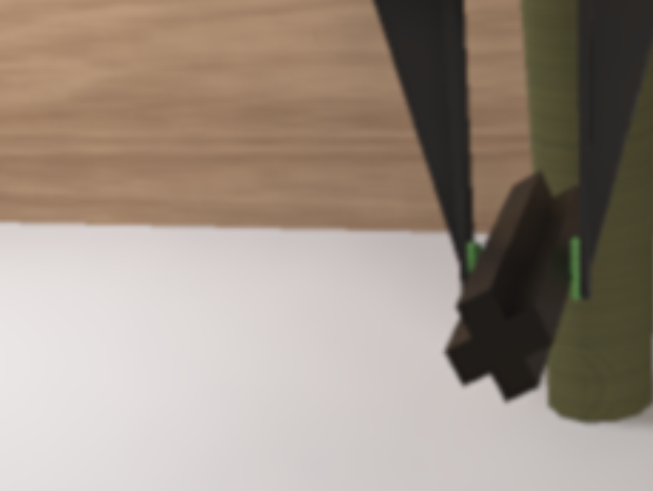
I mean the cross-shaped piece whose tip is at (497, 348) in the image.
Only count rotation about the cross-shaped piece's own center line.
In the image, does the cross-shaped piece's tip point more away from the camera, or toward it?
Toward
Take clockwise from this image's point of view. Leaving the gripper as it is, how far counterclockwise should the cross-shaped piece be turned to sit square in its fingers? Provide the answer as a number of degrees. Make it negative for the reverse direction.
-23
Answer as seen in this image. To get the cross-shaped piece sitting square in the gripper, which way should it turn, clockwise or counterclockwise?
Clockwise
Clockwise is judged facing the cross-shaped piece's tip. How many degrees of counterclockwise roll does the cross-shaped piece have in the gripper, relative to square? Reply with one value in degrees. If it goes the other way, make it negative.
23
